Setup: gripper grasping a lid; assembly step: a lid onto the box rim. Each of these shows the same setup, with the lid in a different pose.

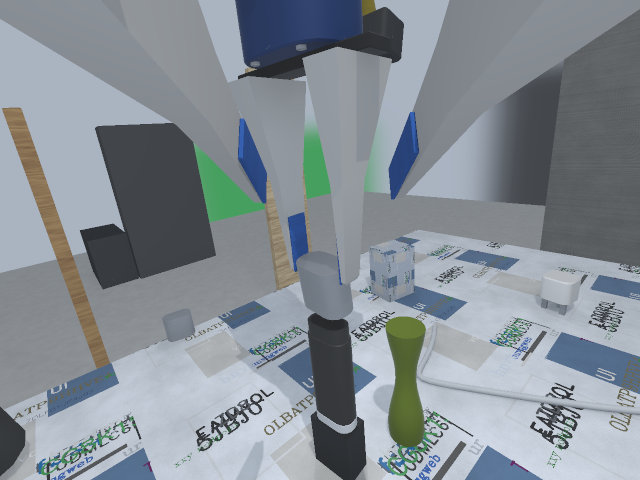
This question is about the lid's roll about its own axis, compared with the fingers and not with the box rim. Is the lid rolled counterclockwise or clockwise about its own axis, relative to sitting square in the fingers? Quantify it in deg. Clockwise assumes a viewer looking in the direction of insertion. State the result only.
8 deg clockwise

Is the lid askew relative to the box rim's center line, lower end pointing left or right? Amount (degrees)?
4 deg right

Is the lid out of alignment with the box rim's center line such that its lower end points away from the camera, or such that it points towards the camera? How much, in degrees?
7 deg away
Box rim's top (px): [327, 321]
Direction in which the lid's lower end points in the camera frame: [0.15, 0.90, 0.42]

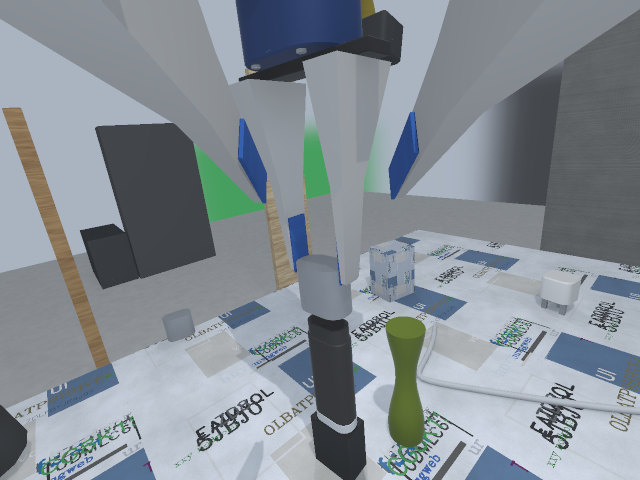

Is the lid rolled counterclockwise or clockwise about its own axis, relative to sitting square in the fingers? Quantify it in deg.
0 deg

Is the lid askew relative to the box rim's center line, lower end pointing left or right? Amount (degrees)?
0 deg

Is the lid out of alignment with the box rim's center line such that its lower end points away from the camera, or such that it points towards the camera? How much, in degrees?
0 deg
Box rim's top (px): [327, 321]
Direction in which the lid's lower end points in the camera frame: [0.09, 0.95, 0.30]

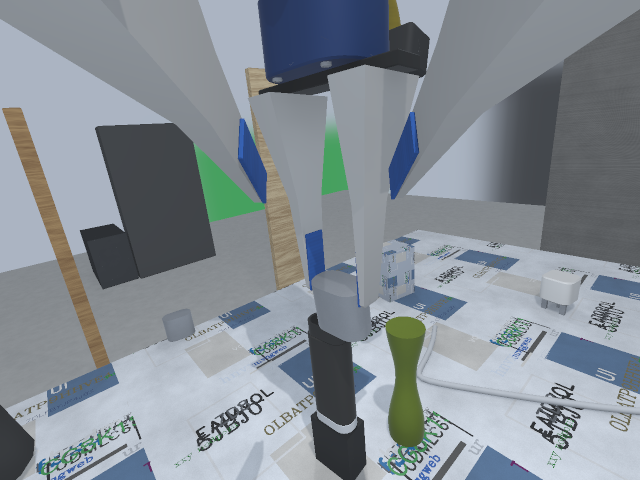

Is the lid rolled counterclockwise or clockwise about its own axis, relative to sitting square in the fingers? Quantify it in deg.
0 deg

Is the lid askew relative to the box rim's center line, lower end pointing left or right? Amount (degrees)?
3 deg right

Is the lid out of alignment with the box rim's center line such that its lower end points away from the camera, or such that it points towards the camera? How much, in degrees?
6 deg away
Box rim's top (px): [327, 321]
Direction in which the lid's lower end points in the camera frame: [0.14, 0.91, 0.40]

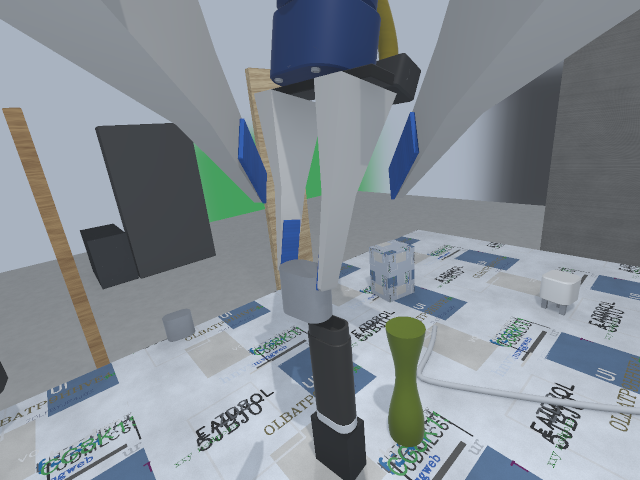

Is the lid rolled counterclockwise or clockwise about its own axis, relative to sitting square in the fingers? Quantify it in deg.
10 deg counterclockwise

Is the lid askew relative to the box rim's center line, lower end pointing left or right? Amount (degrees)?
2 deg left

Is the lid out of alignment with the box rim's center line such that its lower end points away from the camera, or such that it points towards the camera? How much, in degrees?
1 deg away
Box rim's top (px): [327, 321]
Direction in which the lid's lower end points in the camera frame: [0.05, 0.95, 0.31]

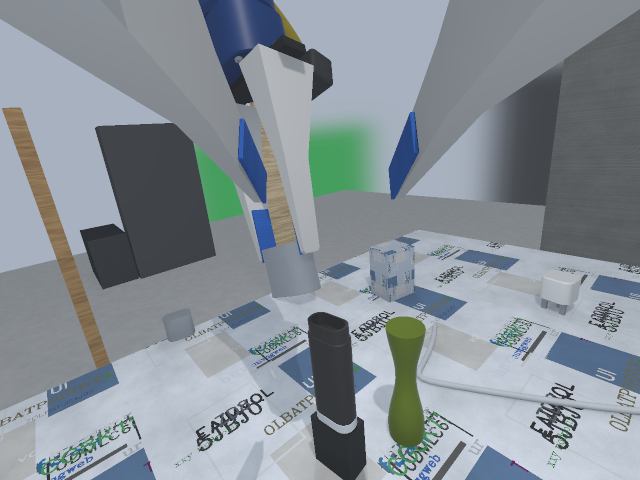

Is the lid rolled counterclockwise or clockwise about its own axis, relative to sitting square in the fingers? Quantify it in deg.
1 deg counterclockwise

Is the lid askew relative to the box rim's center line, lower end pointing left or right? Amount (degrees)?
7 deg right

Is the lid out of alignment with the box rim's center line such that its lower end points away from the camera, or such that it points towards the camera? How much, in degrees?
20 deg towards
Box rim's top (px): [327, 321]
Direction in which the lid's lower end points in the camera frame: [0.22, 0.97, -0.03]

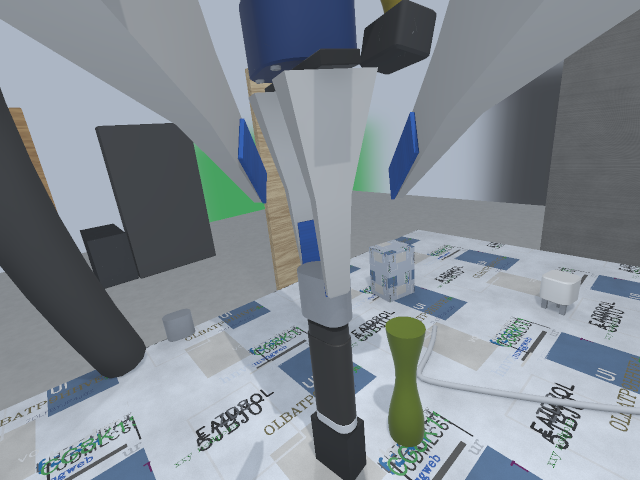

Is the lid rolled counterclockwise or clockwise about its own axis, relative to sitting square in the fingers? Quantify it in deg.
26 deg counterclockwise

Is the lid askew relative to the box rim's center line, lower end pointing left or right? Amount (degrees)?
0 deg

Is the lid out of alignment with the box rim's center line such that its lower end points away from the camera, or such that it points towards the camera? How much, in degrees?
0 deg
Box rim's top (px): [327, 321]
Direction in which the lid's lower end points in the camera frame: [0.08, 0.95, 0.31]

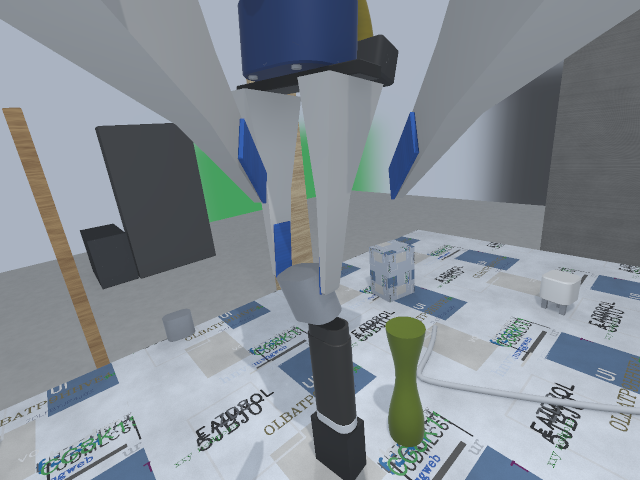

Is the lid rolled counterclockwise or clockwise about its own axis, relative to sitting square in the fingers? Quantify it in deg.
2 deg counterclockwise

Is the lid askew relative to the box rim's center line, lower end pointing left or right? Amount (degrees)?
16 deg right

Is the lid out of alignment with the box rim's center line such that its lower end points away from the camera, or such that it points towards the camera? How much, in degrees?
1 deg towards
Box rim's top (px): [327, 321]
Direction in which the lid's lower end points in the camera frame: [0.36, 0.89, 0.28]

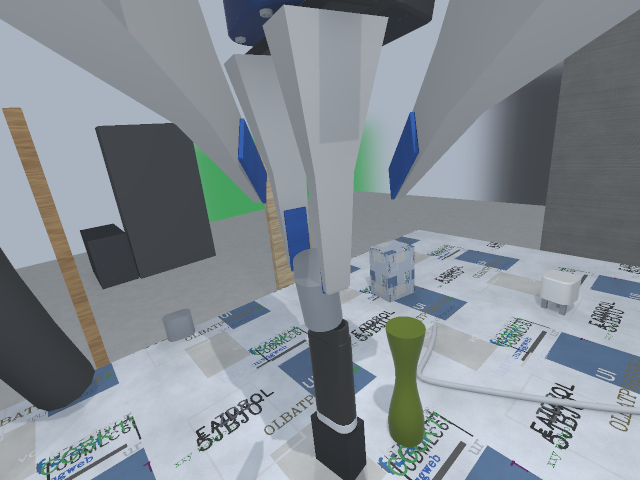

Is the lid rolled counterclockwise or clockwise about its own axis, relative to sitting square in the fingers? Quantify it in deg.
26 deg clockwise

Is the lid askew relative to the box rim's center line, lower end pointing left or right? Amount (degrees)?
4 deg right

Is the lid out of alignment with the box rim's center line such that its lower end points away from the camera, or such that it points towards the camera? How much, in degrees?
13 deg away
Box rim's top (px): [327, 321]
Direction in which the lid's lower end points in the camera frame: [0.14, 0.85, 0.51]
